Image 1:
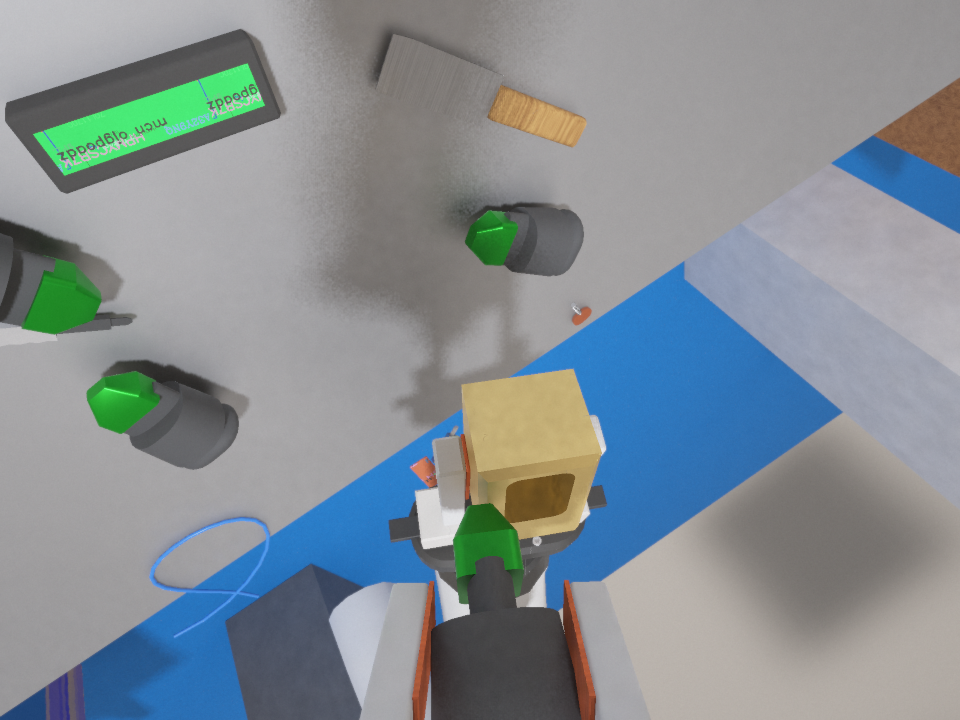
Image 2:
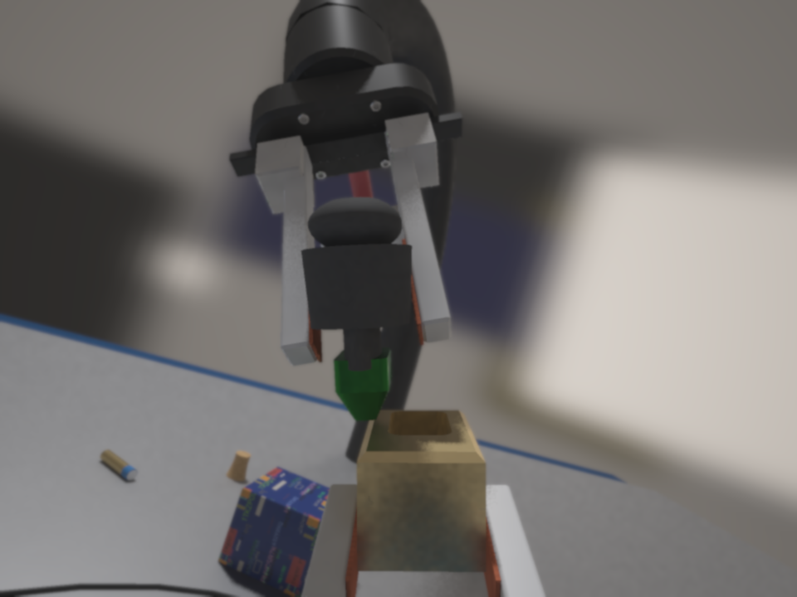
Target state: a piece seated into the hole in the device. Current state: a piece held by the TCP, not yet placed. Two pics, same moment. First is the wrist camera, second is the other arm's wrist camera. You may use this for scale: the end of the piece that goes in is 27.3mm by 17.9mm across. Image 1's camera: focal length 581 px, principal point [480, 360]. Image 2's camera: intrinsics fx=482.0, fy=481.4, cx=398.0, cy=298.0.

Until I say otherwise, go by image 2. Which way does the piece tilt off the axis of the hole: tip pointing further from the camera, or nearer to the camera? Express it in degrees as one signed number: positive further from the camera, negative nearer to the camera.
1

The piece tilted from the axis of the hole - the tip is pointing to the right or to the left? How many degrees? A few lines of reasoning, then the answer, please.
Tip at [366, 415]
50 mm back along its center line: [359, 273]
If it were straight, that would be at [366, 273]
The difference has a component of 6.6 px to the left
At about 2.87 px/mm, that's 6.6 / 2.87 = 2.3 mm
Its back end leans asin(2.3 / 50) = 3° that way, so its tip points to the right
So: 3° right

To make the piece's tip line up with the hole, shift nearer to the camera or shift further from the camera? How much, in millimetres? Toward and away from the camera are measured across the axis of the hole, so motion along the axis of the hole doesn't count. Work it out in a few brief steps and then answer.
Image 2: tip at [366, 415], hole at [419, 422]
Image 1: tip at [480, 512], hole at [538, 499]
Let g be the gap along the axis, d the offset away from image 2's camera, and s the offset to the right in image 2
s ≈ -18.3 mm
In image 2 it looks 2.0 mm out along the axis: 0.96 g + 0.27 d + 0.01 s = 2.0
In image 1 it looks -0.4 mm out along the axis: 0.92 g - 0.39 d + 0.06 s = -0.4
Solving: g = 1.7 mm, d = 2.1 mm
So: 2.1 mm nearer

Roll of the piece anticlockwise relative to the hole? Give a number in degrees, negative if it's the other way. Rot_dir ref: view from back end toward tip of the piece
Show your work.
Across its tip, its midline runs from [356, 416] to [377, 415]
Matched to the hole, that would run from [356, 416] to [377, 415]
So it's rolled about 0°
So: 0

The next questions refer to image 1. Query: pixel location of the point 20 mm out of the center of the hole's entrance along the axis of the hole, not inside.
[554, 564]

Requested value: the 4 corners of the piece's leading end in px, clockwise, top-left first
[467, 505], [492, 502], [492, 518], [467, 521]

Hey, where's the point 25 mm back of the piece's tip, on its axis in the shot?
[491, 598]

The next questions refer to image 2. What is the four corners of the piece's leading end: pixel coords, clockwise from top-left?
[357, 411], [378, 410], [376, 420], [354, 421]

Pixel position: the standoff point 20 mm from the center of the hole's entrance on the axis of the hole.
[419, 364]

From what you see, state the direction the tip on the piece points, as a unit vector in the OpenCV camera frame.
[0.05, 1.00, 0.04]

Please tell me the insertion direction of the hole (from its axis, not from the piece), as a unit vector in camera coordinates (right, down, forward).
[0.00, 1.00, 0.02]

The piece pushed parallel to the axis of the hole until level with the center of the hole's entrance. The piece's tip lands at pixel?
[366, 420]

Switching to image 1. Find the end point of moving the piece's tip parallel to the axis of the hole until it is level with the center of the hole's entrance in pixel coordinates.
[479, 506]
